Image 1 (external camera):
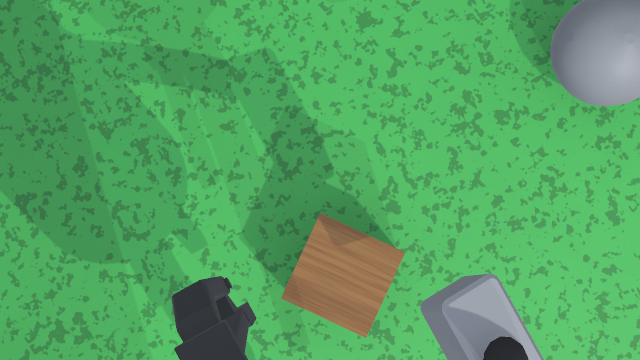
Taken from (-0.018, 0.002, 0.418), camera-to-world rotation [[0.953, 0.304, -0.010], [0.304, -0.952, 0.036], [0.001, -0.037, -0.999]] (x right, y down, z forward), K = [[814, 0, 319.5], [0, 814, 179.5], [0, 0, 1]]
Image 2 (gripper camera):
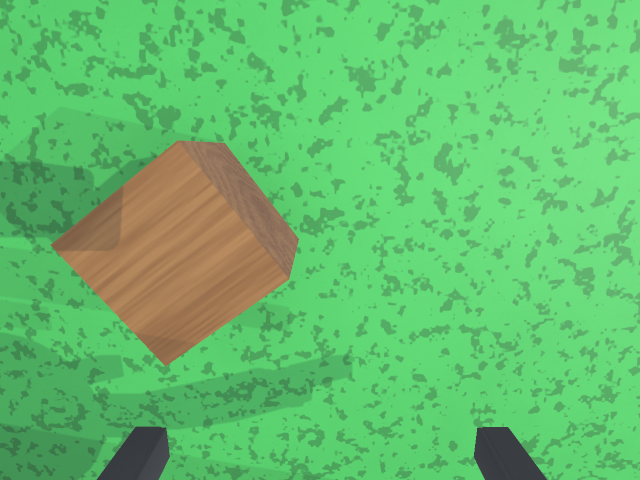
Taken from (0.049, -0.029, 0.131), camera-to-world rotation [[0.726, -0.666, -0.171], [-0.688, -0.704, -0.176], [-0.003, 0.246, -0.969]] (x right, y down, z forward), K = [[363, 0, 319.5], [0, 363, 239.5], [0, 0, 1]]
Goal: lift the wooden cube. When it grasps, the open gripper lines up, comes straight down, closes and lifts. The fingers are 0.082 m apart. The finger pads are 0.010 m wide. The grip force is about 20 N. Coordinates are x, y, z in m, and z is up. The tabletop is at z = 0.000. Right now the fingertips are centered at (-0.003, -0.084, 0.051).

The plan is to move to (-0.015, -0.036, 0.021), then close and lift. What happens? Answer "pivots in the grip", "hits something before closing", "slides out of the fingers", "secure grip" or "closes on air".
slides out of the fingers

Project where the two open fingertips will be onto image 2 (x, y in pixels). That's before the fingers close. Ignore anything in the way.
(71, 302) and (320, 302)

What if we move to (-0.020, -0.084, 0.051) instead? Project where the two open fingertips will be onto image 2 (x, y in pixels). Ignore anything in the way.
(129, 475) and (427, 476)

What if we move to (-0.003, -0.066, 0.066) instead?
(75, 446) and (452, 446)

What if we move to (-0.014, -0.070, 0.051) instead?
(99, 432) and (407, 432)
